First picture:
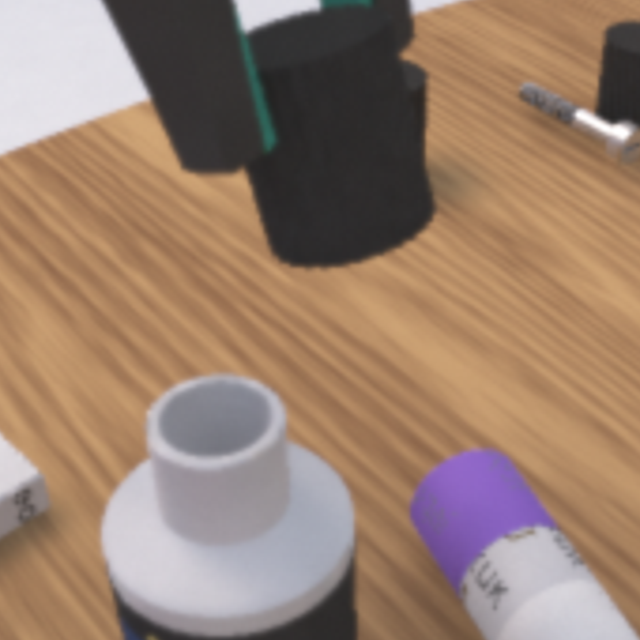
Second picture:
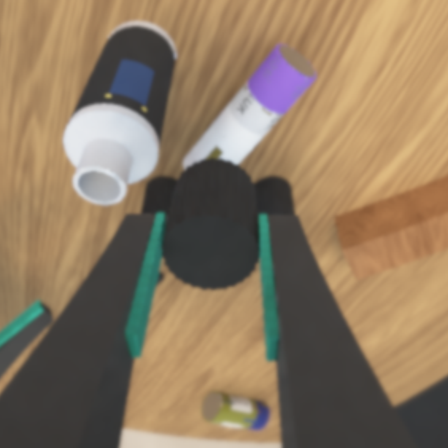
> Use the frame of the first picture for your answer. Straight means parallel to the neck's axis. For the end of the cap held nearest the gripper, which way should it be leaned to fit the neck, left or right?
right

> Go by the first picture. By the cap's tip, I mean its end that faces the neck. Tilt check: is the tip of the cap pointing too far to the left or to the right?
right

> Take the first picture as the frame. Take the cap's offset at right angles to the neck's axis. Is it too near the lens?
No

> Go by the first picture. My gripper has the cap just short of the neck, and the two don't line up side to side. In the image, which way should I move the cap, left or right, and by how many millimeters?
Left, 15.6 mm

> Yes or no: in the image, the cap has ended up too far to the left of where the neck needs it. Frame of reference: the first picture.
No

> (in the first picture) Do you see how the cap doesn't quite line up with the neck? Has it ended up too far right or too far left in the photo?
It's ended up too far right.

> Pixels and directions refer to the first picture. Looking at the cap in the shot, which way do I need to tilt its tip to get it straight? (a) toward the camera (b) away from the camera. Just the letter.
b
